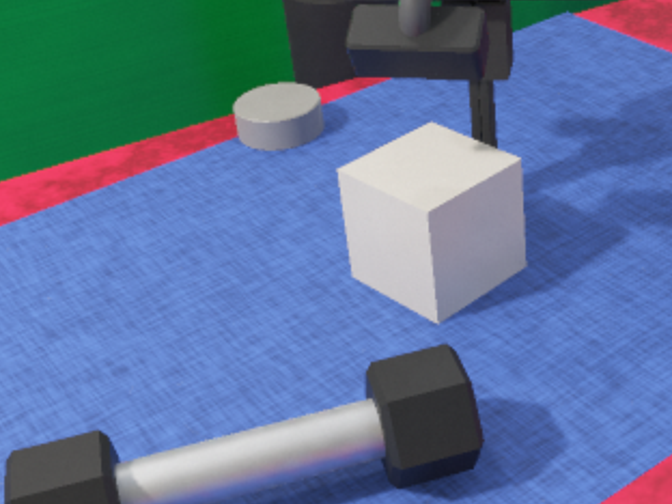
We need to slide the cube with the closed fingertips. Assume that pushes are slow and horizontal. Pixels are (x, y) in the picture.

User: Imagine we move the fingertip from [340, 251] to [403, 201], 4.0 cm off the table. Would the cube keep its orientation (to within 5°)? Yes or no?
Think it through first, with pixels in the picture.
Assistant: In the picture, it goes mostly right.
The center of mass is at [434, 219]. Projected to the push's height, it's at [433, 205].
The push's line passes above the center of mass.
Pushing right, above the center of mass, turns it clockwise.
Answer: No
